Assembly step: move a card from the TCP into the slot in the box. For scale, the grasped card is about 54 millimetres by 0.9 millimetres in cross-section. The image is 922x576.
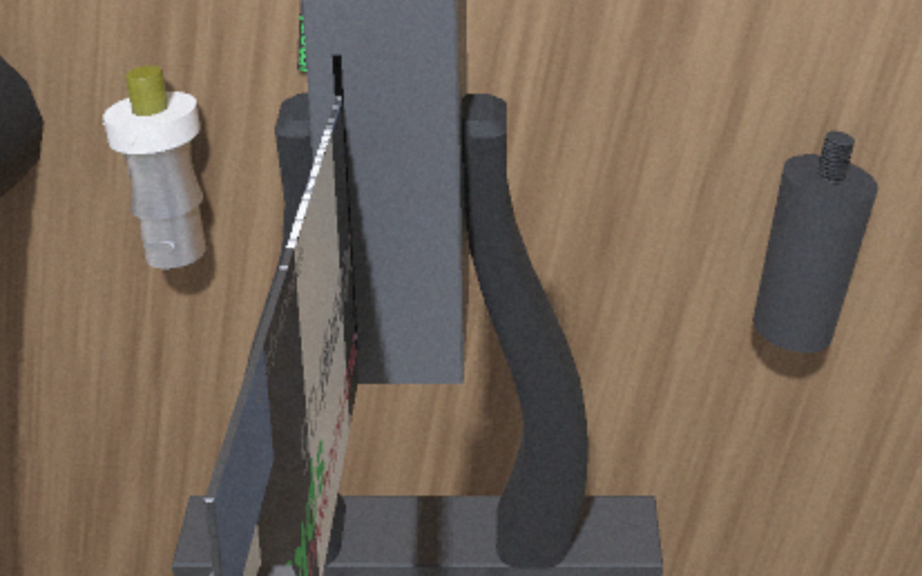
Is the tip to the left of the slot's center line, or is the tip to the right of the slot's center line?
right
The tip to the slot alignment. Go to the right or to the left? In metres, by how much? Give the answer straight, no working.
0.0017 m left
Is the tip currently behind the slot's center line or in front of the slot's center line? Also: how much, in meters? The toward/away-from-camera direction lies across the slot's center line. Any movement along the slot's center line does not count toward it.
0.0065 m behind
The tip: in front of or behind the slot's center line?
behind
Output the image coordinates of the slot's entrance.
(345, 210)
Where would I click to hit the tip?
(347, 246)
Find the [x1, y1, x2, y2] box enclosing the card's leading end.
[336, 104, 357, 376]
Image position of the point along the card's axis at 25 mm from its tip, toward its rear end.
(325, 339)
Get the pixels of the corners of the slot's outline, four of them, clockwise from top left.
(332, 60), (341, 60), (357, 346), (349, 346)
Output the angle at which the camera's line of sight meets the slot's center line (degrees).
30.8
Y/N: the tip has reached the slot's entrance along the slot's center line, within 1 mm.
yes
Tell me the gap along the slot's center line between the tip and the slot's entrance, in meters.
0.0001
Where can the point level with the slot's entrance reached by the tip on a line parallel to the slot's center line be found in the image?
(347, 246)
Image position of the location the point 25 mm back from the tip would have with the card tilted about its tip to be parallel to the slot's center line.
(325, 339)
